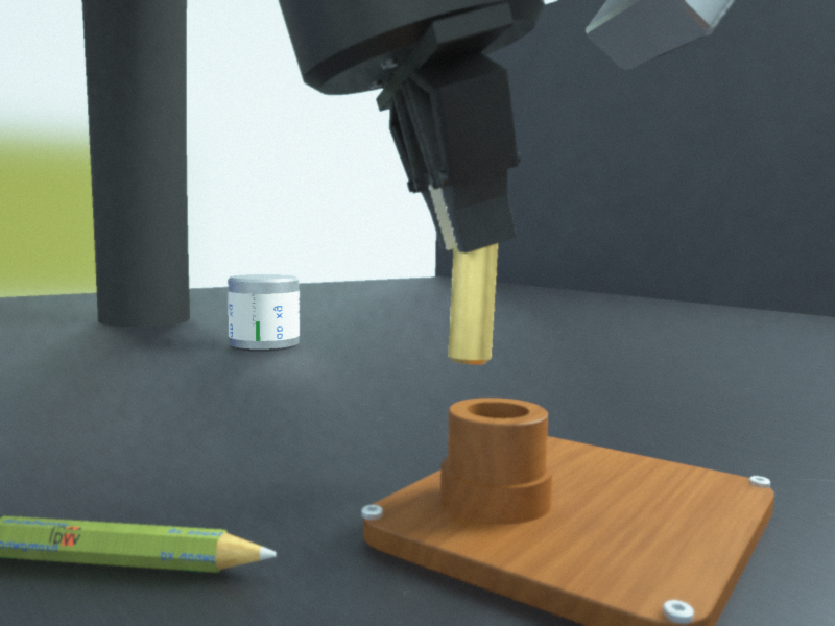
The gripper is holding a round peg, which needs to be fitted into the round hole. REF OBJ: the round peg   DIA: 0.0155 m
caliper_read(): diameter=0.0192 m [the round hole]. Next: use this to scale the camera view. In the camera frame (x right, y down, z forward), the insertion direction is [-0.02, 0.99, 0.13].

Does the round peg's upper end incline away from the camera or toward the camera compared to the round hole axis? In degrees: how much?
away, 4°

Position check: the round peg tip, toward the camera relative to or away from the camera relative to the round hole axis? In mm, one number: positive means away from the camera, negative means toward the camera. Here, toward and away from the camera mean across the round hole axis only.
36.9

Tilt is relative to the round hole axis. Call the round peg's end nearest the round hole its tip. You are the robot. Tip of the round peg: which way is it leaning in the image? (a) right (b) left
b

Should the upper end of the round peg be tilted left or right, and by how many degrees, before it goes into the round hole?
Left, 2 degrees

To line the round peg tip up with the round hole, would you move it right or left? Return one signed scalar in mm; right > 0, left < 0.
9.9

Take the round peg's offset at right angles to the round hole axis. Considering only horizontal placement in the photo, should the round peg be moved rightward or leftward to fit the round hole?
It should be moved rightward.
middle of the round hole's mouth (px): (498, 409)
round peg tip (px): (469, 362)
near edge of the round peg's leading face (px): (468, 364)
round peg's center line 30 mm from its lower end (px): (473, 278)
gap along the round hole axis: 7.1 mm
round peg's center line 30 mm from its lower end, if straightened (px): (471, 278)
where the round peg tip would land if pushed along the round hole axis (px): (468, 381)
